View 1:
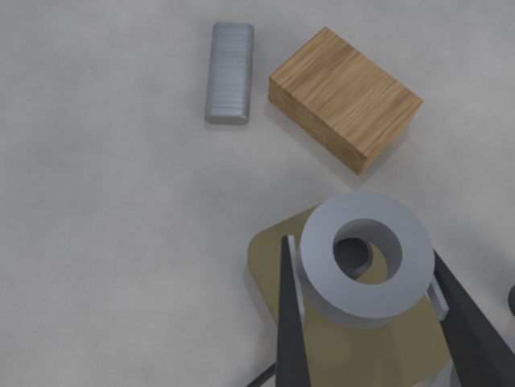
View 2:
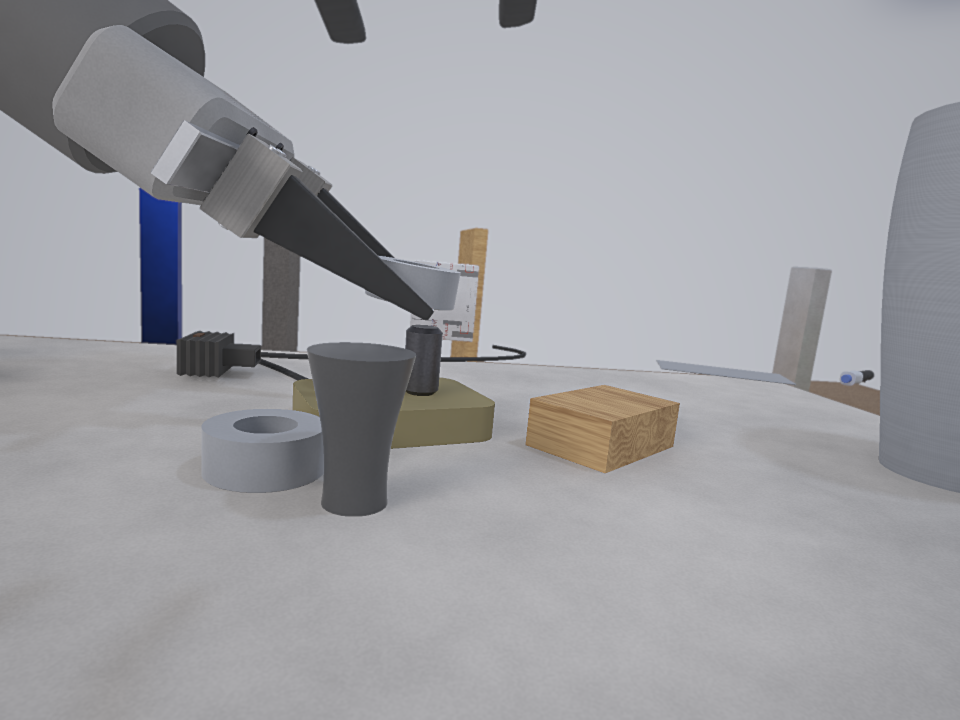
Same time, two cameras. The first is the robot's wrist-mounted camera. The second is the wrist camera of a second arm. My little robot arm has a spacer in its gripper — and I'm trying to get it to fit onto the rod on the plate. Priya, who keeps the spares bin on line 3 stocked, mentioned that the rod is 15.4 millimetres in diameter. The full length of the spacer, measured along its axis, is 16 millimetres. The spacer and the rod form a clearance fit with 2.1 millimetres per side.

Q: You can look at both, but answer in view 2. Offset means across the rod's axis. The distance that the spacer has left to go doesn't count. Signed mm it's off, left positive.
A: 7.0 mm
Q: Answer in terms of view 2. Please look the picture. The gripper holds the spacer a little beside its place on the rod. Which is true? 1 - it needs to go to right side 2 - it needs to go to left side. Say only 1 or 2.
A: 1
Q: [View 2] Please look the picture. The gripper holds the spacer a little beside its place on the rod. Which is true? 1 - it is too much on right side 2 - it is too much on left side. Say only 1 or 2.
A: 2
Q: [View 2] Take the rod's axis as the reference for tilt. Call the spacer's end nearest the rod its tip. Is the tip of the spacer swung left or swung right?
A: It's swung left.
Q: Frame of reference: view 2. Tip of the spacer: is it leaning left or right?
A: Left.
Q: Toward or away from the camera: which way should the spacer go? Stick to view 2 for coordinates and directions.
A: Toward the camera
